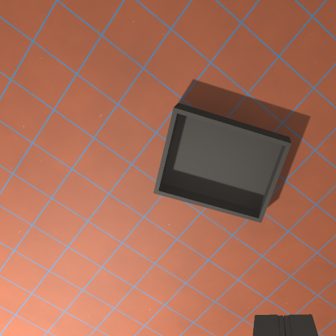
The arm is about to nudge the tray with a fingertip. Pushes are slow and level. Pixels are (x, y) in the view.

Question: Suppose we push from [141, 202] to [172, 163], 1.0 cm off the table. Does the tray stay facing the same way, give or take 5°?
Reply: No
